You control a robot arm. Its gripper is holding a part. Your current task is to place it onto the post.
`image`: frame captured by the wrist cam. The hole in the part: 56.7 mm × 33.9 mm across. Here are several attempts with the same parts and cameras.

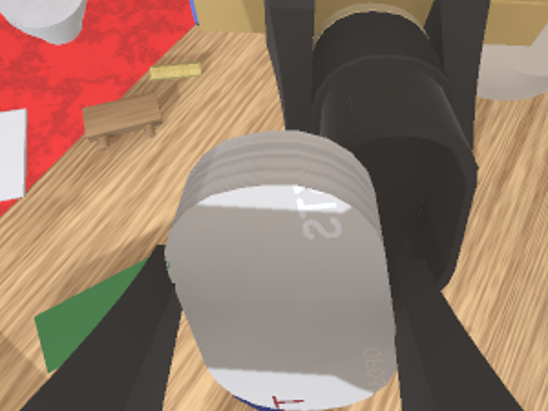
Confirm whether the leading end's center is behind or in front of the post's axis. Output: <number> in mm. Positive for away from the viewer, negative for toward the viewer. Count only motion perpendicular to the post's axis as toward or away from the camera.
-3.1
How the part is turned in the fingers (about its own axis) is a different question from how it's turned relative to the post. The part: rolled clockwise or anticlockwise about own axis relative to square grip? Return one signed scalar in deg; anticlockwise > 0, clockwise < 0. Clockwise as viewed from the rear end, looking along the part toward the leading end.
+12.3
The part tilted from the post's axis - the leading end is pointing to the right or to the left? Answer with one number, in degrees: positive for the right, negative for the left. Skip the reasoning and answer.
0.0
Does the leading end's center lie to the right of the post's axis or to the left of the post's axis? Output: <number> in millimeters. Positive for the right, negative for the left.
-22.2

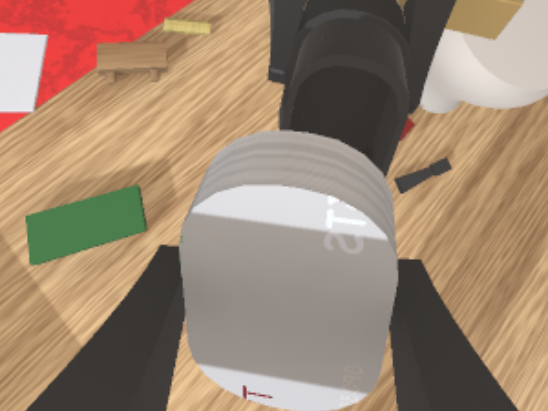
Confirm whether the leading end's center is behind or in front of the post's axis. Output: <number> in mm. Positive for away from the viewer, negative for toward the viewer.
-0.7
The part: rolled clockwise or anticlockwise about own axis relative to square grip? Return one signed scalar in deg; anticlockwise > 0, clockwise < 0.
0.0
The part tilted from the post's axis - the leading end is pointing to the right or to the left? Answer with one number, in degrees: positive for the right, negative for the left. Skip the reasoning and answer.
0.0
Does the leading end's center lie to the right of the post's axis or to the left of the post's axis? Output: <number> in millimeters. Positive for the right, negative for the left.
-7.0

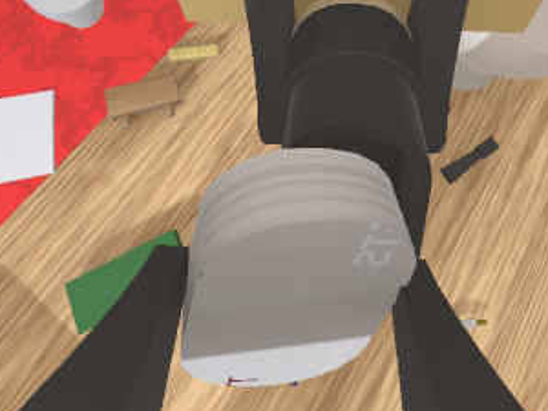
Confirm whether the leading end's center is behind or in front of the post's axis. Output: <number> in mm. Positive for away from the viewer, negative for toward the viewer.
-1.9
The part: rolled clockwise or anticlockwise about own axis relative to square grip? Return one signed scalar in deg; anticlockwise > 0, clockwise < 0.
-11.1
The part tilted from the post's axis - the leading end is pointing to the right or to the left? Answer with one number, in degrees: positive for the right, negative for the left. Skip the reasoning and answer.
-12.7
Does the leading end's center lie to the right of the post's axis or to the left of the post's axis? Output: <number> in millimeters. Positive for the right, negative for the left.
-14.4

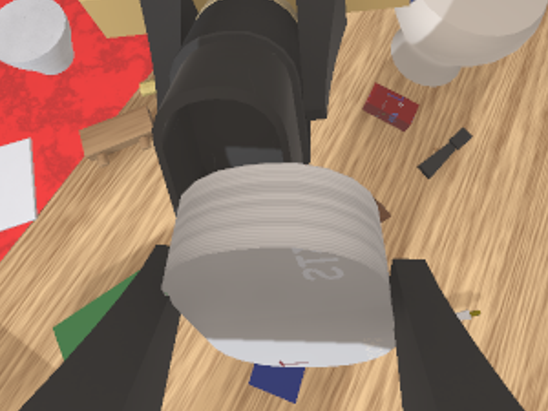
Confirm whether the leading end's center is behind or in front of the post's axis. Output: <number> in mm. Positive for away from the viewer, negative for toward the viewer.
-3.9
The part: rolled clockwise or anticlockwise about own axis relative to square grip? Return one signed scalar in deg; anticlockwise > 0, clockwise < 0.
+12.9
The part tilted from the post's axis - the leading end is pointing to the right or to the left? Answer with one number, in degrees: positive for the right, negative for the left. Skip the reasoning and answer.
-3.1
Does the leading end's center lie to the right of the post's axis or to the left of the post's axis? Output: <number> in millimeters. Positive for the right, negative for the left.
+15.8

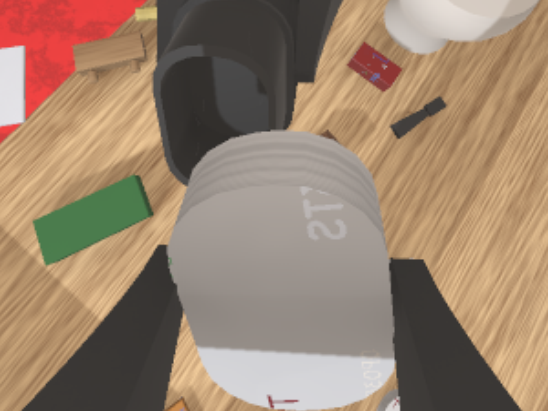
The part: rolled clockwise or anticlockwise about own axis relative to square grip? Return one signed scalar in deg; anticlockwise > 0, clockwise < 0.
+10.1
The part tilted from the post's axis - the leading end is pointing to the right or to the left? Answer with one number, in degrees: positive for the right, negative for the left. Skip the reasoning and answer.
-2.0
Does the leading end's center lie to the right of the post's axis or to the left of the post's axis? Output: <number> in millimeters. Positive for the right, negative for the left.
+23.0
